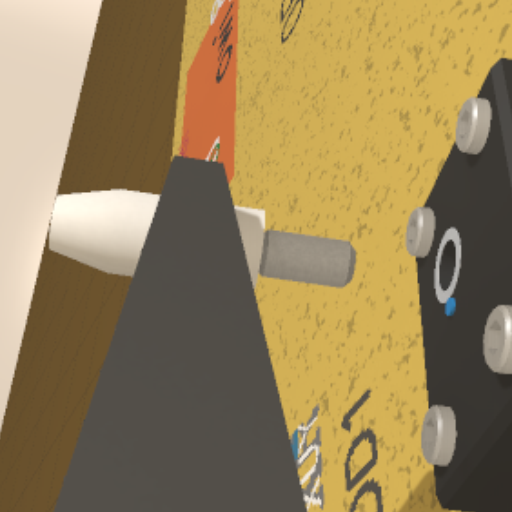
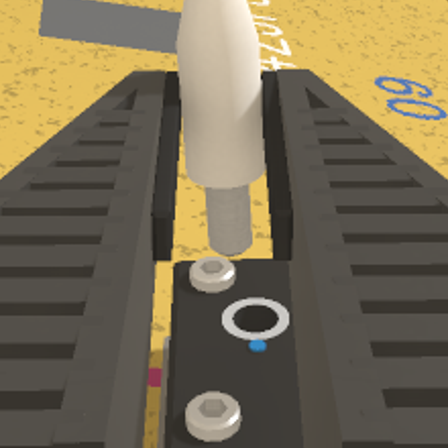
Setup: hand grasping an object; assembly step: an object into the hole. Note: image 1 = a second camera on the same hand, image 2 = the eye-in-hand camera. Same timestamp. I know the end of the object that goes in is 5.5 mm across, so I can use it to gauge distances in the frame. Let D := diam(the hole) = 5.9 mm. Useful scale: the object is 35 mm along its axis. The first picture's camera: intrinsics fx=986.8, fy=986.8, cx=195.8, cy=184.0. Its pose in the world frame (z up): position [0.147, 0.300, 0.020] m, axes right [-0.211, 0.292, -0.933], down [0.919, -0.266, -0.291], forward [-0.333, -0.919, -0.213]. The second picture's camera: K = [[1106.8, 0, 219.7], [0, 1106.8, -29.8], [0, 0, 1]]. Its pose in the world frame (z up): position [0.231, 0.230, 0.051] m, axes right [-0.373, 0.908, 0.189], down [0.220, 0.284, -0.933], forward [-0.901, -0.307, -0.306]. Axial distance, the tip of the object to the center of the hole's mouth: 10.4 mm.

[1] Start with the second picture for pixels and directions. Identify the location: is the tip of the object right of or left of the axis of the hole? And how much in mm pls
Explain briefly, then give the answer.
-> Tip at (230, 248), hole at (255, 318)
Gap along the axis ≈ 10.4 mm
Pushed straight in, it lands at (233, 318)
Its miss has a component of 22.2 px left
Scale that way ≈ 7.82 px/mm
Offset = 22.2 / 7.82 = 2.8 mm
Answer: Left, 2.8 mm
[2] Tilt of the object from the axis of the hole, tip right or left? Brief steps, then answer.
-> Tip at (230, 248)
30 mm back along its center line: (216, 22)
If it were straight, that would be at (223, 23)
The difference has a component of 7.0 px left
At about 8.57 px/mm, that's 7.0 / 8.57 = 0.8 mm
Its rear end leans asin(0.8 / 30) = 2° that way, so its tip points right
Answer: Right
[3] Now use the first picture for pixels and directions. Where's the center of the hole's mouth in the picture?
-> (447, 265)
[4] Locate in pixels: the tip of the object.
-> (352, 265)
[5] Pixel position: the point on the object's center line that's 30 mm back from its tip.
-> (94, 228)
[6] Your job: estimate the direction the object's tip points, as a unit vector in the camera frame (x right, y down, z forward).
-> [0.99, 0.14, 0.02]
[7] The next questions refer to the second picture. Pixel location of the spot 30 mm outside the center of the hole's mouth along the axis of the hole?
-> (249, 104)
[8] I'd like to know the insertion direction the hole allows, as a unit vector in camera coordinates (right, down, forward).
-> [0.03, 0.95, 0.31]
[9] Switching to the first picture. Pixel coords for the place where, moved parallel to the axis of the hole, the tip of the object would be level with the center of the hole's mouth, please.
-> (439, 278)
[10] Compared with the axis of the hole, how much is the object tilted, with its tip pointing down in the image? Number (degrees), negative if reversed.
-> 0
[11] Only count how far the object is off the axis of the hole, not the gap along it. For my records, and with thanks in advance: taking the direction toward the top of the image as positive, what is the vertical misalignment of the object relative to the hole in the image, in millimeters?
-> -1.7 mm
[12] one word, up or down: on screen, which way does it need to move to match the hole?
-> up
